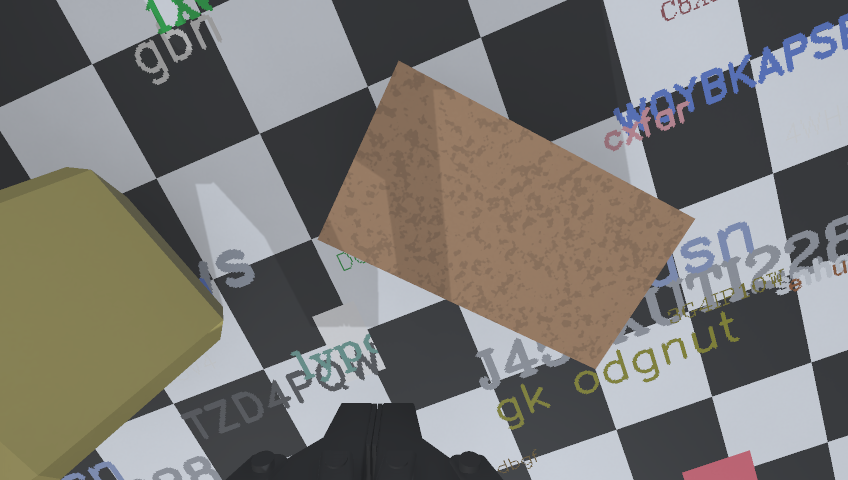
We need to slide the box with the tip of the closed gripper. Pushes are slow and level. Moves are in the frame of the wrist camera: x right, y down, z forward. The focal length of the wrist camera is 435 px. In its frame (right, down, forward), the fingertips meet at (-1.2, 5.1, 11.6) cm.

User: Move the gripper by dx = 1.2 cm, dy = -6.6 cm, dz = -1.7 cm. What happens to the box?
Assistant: It slides, and turns clockwise by about 40° (seen from above).
